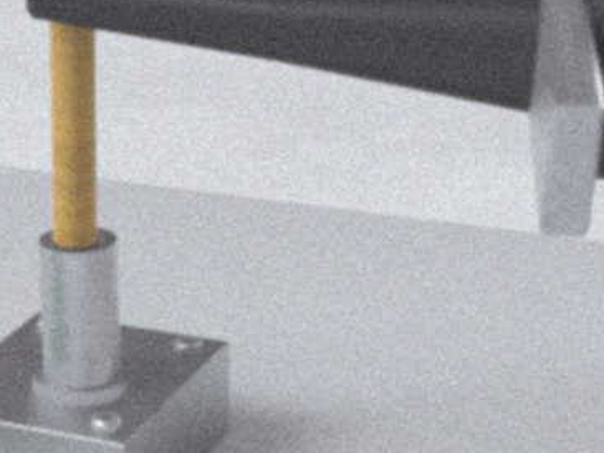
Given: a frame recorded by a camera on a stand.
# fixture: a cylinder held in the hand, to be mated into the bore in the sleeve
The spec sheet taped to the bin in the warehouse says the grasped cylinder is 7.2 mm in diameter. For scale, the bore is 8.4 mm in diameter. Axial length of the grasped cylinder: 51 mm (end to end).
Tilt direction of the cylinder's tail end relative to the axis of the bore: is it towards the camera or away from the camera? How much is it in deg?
Towards, 7°

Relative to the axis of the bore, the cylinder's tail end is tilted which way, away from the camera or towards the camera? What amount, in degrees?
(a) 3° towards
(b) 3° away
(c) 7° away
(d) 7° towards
d

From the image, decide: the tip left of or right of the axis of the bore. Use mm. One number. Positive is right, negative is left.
0

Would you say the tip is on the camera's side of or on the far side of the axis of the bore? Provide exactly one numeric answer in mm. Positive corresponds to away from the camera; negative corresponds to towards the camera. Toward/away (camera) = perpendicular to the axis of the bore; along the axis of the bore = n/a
-4

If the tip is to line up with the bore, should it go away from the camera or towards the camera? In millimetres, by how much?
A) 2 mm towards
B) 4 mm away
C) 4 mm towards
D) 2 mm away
B

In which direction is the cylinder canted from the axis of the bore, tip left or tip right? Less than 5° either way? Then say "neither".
neither
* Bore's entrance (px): (77, 239)
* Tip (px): (75, 237)
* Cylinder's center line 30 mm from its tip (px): (72, 65)
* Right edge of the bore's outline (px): (103, 238)
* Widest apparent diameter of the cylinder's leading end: 44 px
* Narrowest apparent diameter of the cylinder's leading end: 20 px
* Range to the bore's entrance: 31.5 cm
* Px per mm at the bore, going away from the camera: 2.1
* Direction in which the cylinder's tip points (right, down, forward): [-0.01, 0.87, 0.50]
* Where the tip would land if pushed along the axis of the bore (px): (75, 246)
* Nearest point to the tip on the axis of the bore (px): (77, 229)
